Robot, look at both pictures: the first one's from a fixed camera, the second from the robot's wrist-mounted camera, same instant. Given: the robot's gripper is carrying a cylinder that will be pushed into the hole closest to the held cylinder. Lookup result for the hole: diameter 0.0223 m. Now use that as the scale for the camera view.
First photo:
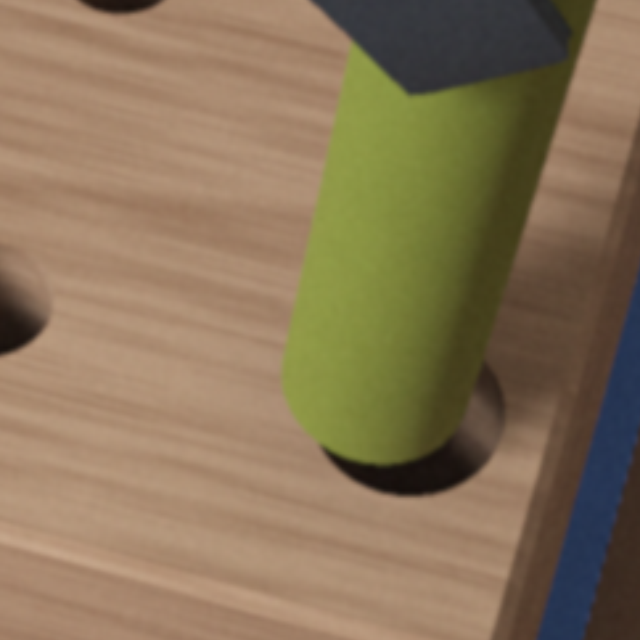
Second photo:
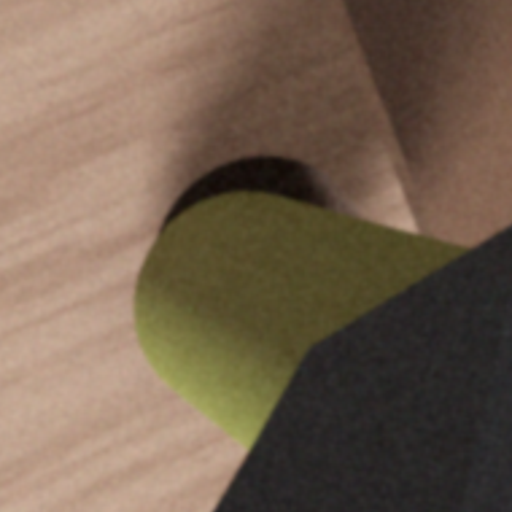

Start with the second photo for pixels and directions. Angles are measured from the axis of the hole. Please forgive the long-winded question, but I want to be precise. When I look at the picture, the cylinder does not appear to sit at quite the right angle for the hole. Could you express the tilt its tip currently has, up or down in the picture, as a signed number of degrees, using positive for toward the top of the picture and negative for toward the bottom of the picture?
-4°
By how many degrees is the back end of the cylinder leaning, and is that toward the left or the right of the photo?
4°, toward the right.
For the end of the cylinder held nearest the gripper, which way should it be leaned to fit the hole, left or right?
left
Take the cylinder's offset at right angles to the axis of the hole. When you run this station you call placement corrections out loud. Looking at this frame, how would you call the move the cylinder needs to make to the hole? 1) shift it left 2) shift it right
2
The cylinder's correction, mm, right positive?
3 mm
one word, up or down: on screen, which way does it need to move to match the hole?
up
